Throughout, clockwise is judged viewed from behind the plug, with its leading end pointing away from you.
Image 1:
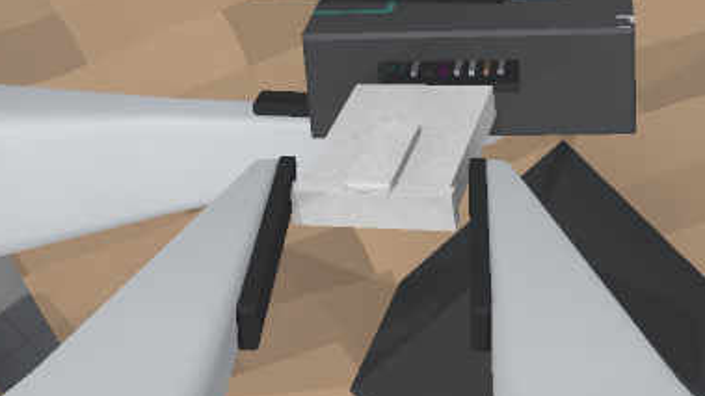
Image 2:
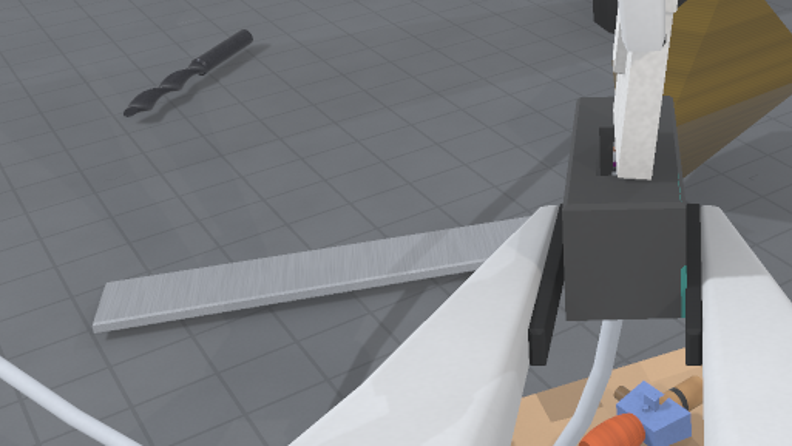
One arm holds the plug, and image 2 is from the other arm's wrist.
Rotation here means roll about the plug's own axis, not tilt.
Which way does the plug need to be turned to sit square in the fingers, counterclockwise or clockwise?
Clockwise
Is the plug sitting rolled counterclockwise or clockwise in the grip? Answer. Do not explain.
Counterclockwise
